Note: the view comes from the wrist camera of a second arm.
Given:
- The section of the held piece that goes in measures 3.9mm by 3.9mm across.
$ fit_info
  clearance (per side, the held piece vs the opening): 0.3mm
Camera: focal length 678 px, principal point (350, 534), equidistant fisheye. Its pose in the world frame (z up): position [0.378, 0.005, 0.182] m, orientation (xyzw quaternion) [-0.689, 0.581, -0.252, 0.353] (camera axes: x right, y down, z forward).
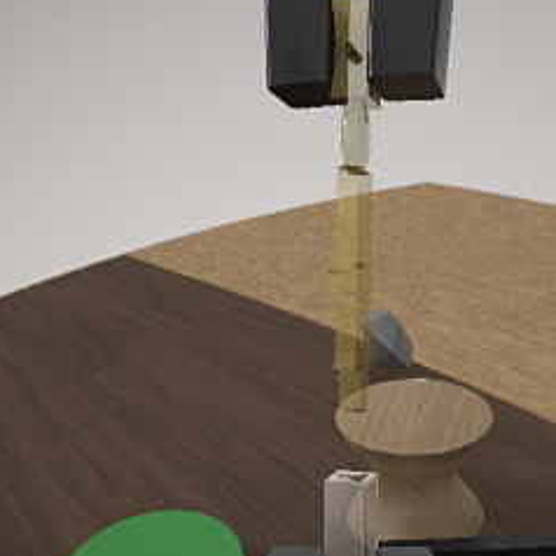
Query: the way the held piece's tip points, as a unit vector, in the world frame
[-0.34, 0.01, -0.94]

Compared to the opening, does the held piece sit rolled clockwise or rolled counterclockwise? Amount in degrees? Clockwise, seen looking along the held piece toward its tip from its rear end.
Can't tell exactly from this view: probably between 34° clockwise and 10° counterclockwise. I'd look again from closer, or from another side.

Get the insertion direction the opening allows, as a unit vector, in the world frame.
[-0.34, 0.00, -0.94]

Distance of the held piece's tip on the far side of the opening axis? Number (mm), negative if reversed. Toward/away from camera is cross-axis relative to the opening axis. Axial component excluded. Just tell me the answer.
0.1

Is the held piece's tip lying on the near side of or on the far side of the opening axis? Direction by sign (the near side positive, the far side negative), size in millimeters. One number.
-0.1
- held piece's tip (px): (352, 410)
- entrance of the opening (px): (351, 476)
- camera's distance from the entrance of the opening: 10.9 cm
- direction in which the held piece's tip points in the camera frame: [-0.01, 0.94, 0.33]
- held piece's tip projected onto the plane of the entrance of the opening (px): (351, 476)
